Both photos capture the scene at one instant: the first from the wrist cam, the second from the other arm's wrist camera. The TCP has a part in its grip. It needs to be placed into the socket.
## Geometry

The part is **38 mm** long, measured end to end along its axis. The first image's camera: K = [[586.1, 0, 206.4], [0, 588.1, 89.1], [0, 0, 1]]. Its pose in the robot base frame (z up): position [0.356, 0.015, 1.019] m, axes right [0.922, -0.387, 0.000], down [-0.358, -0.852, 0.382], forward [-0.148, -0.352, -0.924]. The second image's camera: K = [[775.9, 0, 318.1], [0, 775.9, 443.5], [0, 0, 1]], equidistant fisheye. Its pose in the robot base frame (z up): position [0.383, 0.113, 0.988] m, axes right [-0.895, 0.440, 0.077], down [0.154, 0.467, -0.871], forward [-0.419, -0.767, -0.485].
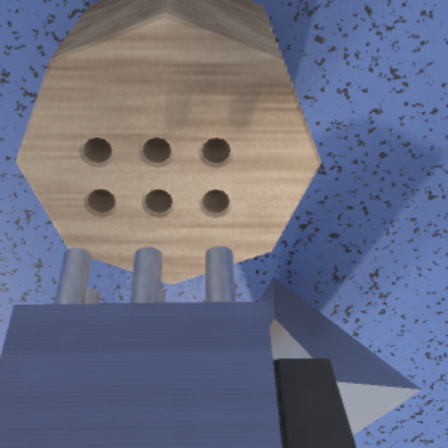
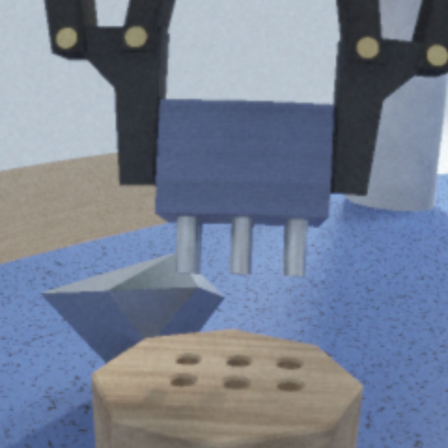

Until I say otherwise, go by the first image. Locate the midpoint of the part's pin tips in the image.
(150, 274)
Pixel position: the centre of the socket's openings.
(157, 177)
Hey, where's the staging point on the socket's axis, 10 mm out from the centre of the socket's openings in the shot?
(153, 205)
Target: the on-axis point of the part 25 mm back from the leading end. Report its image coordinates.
(140, 429)
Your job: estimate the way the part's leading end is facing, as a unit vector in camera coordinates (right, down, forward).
[-0.02, -0.64, 0.76]
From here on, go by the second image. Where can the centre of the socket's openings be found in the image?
(237, 371)
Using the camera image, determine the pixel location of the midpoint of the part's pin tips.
(240, 274)
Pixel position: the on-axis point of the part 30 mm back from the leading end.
(246, 145)
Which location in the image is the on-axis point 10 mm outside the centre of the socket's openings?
(238, 330)
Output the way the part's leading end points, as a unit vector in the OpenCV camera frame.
[-0.04, 0.98, 0.20]
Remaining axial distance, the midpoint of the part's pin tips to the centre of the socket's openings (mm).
21.1 mm
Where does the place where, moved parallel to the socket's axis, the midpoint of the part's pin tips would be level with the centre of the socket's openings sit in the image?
(237, 359)
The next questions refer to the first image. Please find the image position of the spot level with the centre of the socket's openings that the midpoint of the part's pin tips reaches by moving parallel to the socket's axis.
(159, 207)
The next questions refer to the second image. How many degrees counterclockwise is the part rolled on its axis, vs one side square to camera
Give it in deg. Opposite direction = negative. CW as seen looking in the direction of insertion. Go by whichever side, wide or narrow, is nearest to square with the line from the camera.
-1
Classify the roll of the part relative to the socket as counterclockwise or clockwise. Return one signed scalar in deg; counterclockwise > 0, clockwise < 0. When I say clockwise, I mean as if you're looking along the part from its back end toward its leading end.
0
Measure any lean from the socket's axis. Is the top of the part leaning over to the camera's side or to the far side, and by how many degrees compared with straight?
To the far side, 18 degrees.
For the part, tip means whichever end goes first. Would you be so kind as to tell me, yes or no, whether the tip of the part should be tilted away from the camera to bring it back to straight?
Yes
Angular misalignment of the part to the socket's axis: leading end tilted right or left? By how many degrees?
Right, 1 degree
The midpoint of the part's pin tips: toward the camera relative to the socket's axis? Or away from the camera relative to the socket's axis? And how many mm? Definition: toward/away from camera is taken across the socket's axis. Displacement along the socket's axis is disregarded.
Away, 7.0 mm
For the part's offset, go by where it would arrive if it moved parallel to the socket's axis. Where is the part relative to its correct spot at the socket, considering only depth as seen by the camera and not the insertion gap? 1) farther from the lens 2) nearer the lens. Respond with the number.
1
